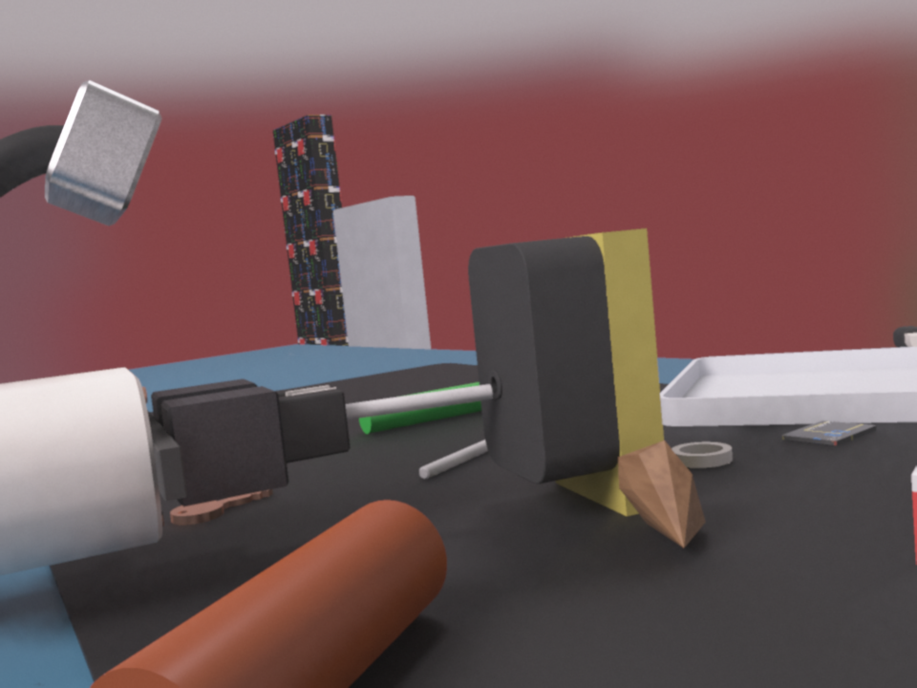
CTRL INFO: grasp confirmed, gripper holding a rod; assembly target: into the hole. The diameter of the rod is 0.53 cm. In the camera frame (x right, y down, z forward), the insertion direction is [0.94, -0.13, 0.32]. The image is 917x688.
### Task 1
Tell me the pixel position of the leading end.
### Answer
(492, 391)

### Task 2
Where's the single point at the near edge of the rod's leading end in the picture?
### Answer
(493, 391)

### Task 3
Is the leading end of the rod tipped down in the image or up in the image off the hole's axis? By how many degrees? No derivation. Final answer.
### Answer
down, 1°

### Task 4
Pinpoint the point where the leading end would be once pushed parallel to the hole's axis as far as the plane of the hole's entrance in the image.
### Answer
(493, 391)

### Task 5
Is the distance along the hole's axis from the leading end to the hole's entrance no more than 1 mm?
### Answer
yes

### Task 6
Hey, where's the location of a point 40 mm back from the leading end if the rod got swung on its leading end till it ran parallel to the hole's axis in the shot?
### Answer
(382, 408)

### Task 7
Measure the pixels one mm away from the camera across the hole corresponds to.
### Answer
1.0

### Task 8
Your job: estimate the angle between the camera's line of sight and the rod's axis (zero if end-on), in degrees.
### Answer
76°

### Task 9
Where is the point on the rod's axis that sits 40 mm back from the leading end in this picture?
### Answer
(379, 407)

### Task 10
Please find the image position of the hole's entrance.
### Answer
(493, 384)

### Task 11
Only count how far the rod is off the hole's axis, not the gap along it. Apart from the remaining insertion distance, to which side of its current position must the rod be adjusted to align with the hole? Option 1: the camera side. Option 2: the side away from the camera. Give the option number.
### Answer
1

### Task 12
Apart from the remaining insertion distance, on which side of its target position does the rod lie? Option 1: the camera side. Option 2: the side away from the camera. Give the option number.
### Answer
2

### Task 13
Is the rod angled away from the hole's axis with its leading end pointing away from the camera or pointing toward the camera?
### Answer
toward

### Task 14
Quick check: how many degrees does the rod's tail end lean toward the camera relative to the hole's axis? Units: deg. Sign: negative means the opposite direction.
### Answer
-6

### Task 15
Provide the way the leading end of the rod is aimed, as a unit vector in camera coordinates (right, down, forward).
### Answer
[0.97, -0.12, 0.22]
